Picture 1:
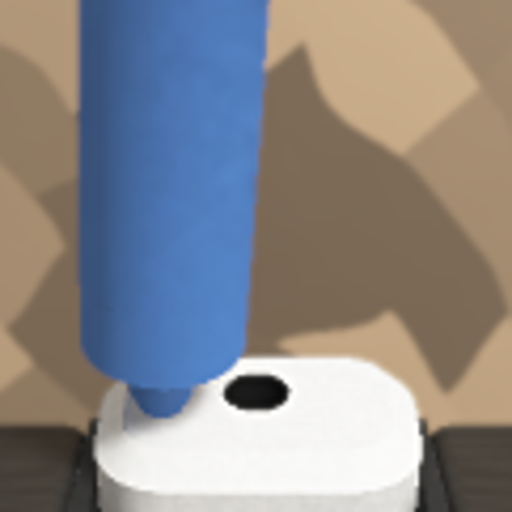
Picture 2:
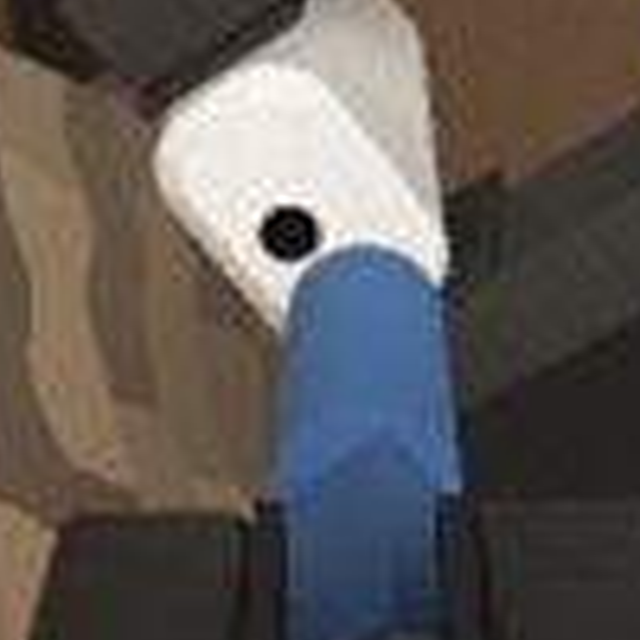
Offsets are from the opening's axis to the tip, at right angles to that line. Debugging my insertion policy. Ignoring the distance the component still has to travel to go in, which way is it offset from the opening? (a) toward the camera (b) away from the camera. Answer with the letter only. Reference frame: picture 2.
b

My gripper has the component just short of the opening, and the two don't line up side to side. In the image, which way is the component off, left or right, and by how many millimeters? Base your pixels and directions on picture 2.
Right, 6 mm

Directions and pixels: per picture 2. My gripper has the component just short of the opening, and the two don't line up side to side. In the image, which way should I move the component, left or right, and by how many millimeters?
Left, 6 mm

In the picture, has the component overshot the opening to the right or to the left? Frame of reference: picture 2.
It has overshot to the right.

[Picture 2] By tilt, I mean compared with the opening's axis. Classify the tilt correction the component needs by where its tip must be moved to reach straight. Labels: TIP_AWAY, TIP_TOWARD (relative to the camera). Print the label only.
TIP_TOWARD
